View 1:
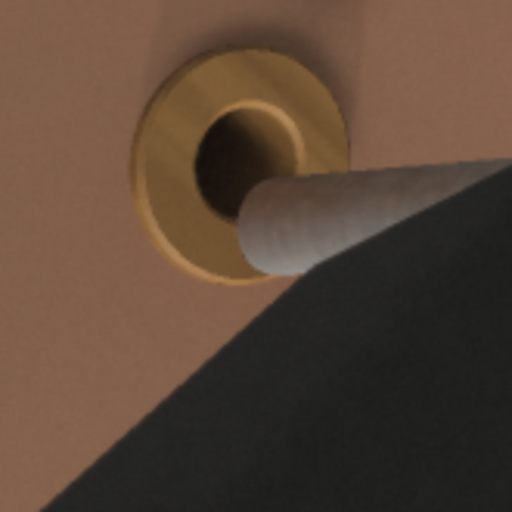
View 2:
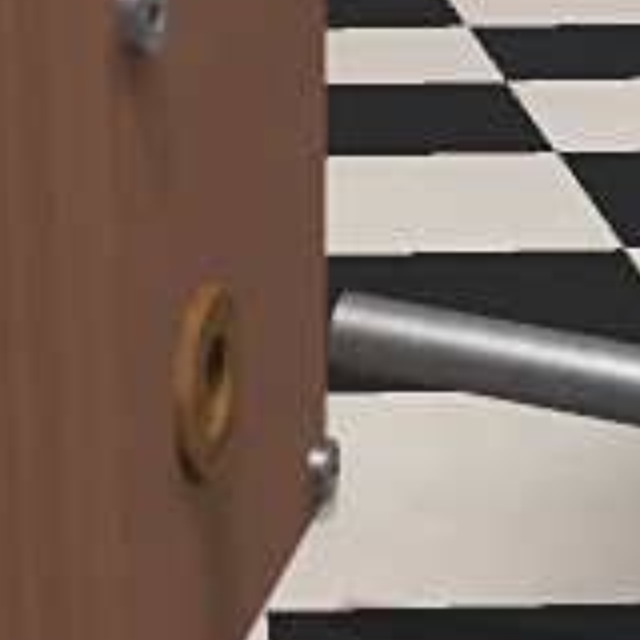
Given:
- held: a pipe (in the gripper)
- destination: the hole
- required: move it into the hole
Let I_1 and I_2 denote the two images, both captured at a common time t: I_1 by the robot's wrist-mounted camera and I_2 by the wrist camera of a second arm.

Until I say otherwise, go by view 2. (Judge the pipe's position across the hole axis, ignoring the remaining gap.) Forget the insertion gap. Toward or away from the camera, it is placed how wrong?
Too much toward the camera
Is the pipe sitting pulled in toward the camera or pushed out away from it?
Pulled in toward the camera, 1.8 mm.
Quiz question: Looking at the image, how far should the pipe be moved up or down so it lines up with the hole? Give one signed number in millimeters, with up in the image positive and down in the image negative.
-5.2 mm
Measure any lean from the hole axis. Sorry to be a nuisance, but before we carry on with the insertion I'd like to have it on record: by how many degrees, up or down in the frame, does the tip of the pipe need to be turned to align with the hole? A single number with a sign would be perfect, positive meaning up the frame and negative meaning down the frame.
-6°
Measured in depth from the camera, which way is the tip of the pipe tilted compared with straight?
Away from the camera
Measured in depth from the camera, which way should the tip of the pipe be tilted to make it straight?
Toward the camera
